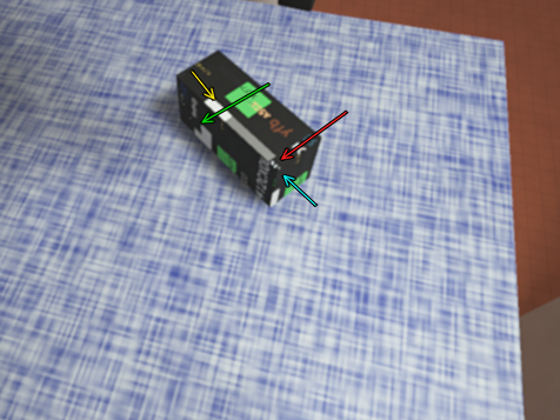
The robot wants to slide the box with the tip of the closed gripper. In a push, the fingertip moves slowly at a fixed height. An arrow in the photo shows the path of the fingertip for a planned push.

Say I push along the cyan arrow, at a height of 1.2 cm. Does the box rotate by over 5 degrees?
No.
